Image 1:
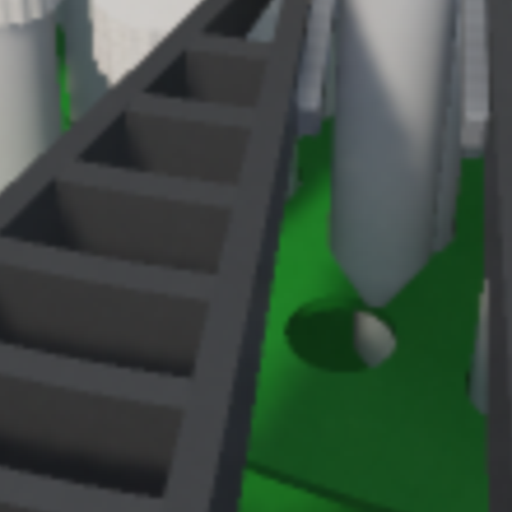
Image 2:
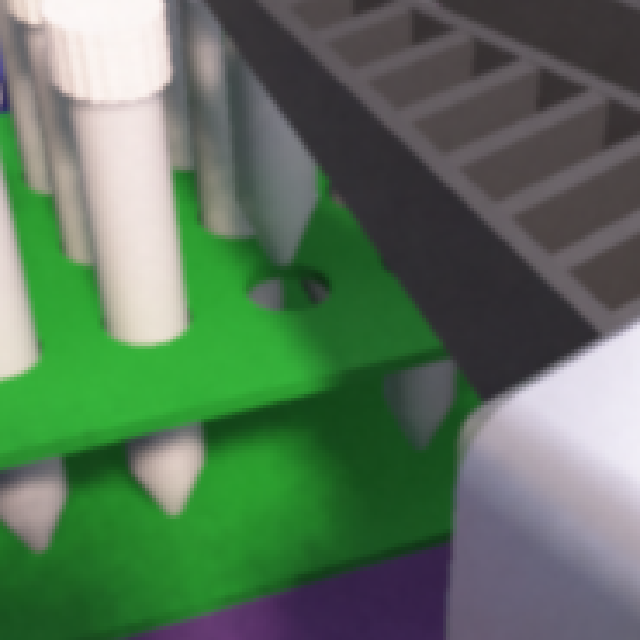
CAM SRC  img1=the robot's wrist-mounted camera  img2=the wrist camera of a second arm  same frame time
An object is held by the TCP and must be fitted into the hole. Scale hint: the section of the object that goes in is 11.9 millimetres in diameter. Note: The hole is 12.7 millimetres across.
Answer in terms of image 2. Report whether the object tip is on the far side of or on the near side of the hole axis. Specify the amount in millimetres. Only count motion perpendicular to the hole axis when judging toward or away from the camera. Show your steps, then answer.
Image 2: lower end at [280, 260], hole at [287, 287]
Image 1: lower end at [376, 299], hole at [340, 333]
Let g be the gap along the axis, d the offset away from image 2's camera, and s the offset to the right in image 2
s ≈ -0.8 mm
In image 2 it looks 4.0 mm out along the axis: 0.84 g + 0.55 d = 4.0
In image 1 it looks 3.9 mm across the axis (right is positive): 0.63 d + 0.77 s = 3.9
Solving: g = 0.1 mm, d = 7.2 mm
Answer: 7.2 mm to the far side

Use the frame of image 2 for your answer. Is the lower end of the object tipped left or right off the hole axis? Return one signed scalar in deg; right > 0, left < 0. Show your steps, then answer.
Lower end at [280, 260]
20 mm back along its center line: [272, 137]
If it were straight, that would be at [272, 137]
The difference has a component of 0.0 px right
At about 7.11 px/mm, that's 0.0 / 7.11 = 0.0 mm
Its back end leans asin(0.0 / 20) = 0° that way
Answer: 0
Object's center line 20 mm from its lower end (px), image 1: [384, 190]
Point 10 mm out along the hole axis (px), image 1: [343, 281]
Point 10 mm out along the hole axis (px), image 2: [284, 227]
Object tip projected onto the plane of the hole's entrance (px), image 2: [280, 261]
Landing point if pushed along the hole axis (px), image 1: [376, 299]

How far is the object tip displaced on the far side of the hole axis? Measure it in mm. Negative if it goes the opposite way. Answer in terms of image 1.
6.1
